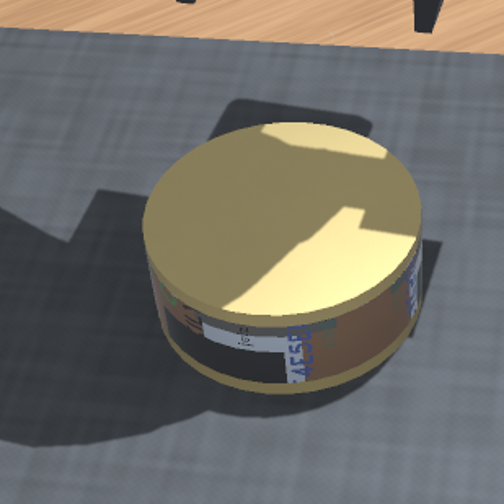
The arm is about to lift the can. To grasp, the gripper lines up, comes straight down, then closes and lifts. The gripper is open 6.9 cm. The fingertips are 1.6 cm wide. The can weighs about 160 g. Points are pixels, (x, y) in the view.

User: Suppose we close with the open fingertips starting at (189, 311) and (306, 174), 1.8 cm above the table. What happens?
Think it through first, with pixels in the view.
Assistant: Way in: a finger hits the can at (326, 134).
Answer: A finger hits the can on the way in.
